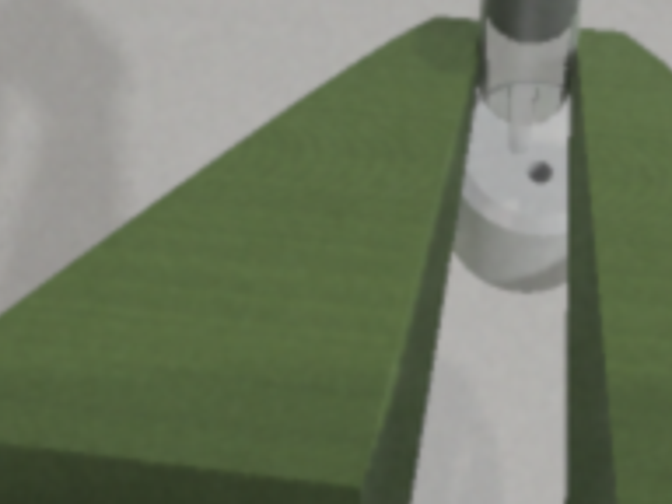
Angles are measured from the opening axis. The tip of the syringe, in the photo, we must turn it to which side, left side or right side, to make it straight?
left
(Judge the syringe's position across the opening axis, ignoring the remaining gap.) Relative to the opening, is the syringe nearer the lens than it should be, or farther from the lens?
Nearer
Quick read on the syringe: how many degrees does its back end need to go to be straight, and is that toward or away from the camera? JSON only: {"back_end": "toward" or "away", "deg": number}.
{"back_end": "away", "deg": 7}
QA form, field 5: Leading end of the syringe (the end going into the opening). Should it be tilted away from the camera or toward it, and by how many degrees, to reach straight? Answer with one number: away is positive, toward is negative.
-7°
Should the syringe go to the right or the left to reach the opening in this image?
The right
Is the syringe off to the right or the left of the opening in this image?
The left
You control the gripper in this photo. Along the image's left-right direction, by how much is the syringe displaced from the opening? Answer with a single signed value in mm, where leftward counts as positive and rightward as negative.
+4.5 mm
